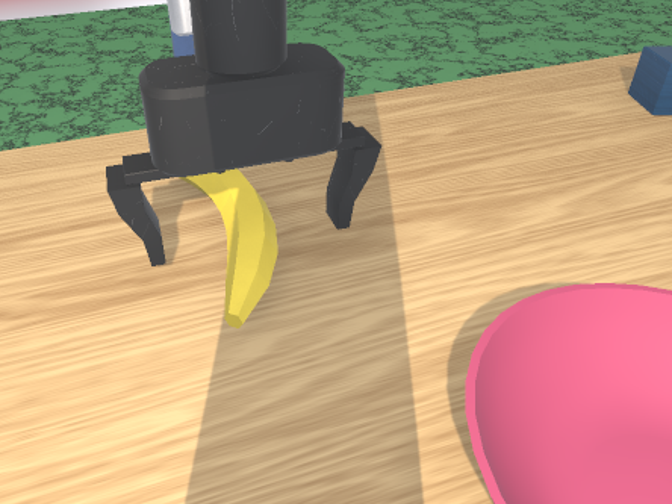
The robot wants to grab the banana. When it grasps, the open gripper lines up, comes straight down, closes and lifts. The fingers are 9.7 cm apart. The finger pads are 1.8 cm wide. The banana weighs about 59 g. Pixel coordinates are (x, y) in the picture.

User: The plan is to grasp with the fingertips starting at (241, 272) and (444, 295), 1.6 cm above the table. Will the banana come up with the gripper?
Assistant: No
